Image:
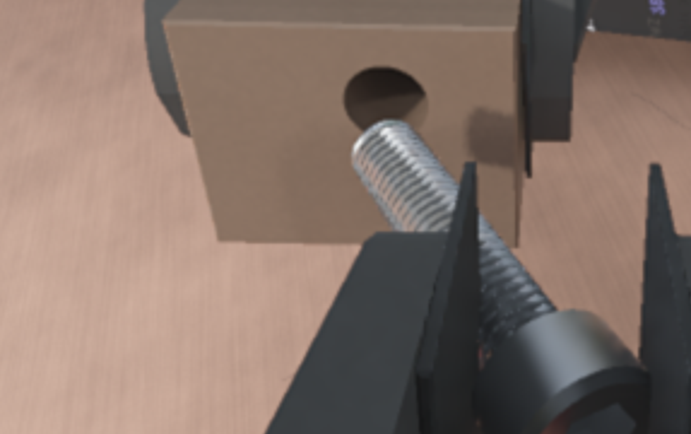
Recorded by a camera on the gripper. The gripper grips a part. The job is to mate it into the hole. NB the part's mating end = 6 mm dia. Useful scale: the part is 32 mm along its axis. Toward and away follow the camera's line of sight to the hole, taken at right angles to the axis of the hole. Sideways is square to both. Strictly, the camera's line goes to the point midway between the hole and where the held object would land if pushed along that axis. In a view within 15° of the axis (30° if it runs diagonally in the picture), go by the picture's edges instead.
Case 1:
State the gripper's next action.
Swing the part's back end 27° left and 12° farther from the camera, pivoting on its tip. Move the part 1.3 mm left. Then push it straight in.
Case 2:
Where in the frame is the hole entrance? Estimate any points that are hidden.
(386, 103)
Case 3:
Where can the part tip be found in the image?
(386, 151)
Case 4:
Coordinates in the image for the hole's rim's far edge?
(375, 137)
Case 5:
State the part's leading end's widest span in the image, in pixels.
73
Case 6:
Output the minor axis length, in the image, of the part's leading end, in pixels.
59
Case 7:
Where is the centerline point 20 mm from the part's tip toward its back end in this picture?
(493, 302)
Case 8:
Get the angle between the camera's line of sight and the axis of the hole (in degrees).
33
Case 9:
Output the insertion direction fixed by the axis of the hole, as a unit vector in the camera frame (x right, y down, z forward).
[0.01, -0.54, 0.84]
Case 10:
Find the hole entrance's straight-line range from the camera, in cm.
7.7 cm
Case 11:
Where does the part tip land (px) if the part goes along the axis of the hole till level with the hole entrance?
(399, 109)
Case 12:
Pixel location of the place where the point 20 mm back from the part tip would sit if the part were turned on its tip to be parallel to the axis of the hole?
(328, 334)
